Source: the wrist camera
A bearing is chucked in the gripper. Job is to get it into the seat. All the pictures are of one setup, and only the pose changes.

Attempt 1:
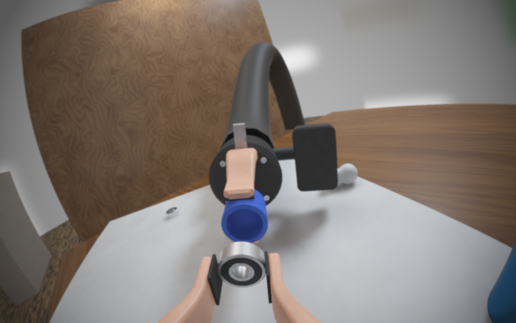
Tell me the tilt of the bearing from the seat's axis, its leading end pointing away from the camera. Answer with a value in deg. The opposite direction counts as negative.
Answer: 0

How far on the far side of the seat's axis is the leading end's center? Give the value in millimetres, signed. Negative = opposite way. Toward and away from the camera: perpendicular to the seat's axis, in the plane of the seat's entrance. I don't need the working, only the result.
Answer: 0.0
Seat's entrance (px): [244, 225]
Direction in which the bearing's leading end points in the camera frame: [-0.02, -0.27, 0.96]

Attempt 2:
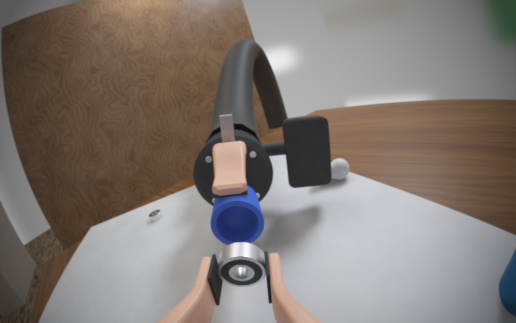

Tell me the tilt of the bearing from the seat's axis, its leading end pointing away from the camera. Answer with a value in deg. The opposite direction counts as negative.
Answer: -5

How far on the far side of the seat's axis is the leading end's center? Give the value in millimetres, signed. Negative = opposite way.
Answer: 7.9
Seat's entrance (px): [237, 225]
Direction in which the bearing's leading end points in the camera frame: [-0.03, -0.35, 0.94]

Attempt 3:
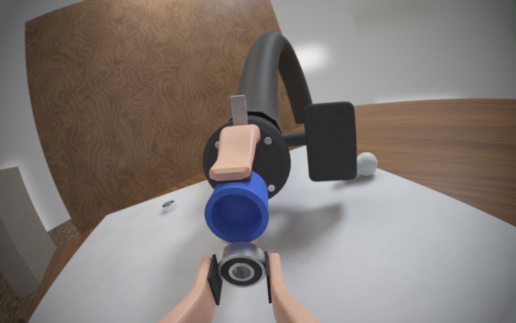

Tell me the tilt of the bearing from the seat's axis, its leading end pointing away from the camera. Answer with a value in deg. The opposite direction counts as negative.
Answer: 1

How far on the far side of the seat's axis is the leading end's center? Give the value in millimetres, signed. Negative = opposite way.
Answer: 19.4
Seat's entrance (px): [236, 217]
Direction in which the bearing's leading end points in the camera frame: [-0.02, -0.27, 0.96]

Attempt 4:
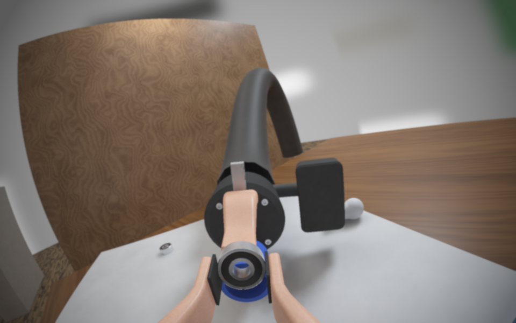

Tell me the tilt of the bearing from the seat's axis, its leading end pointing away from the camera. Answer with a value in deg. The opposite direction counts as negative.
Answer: 10

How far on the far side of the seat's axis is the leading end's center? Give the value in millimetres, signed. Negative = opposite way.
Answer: -15.2
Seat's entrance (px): [246, 284]
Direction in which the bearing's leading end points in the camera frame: [-0.07, 0.02, 1.00]

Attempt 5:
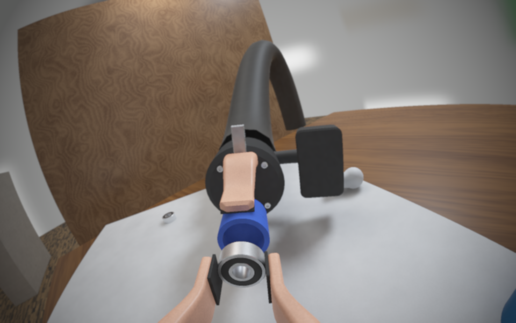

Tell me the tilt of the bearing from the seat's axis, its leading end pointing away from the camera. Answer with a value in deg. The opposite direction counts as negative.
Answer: 0

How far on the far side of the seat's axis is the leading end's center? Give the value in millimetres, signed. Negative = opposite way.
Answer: 0.0
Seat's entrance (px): [243, 240]
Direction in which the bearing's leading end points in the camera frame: [-0.02, -0.27, 0.96]

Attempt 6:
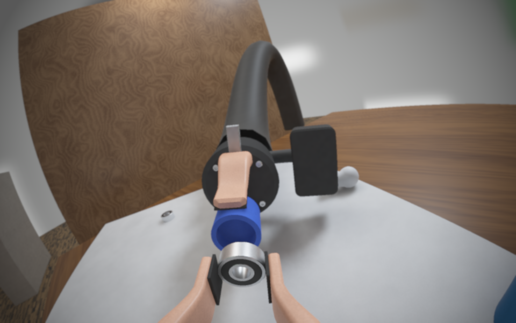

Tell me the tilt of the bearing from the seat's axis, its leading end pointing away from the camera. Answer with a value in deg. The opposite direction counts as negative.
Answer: -3

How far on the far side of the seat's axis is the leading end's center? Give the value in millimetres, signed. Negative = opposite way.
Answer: -1.0
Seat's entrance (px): [236, 236]
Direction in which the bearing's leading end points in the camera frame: [-0.02, -0.32, 0.95]

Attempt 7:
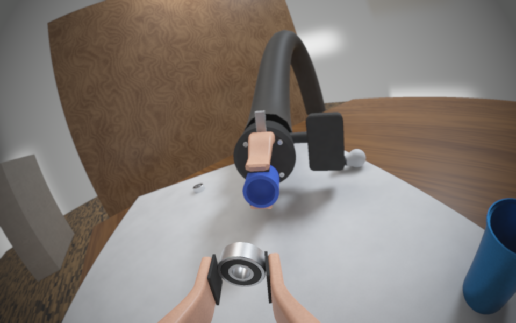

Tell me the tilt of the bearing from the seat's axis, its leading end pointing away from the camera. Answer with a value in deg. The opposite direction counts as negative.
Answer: 0

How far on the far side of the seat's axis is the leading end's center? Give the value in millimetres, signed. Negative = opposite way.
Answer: -1.3
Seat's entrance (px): [260, 192]
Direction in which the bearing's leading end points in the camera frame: [0.08, -0.35, 0.94]

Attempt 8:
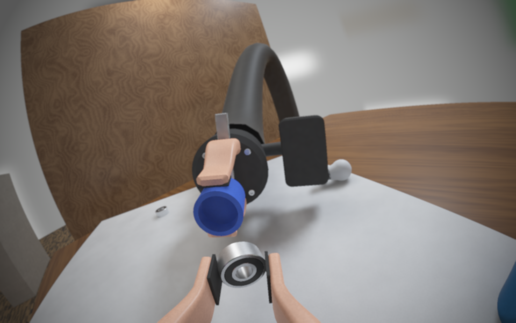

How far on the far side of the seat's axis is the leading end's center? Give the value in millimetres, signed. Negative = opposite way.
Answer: 8.0
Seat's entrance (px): [217, 214]
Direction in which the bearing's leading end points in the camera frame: [-0.34, -0.28, 0.90]
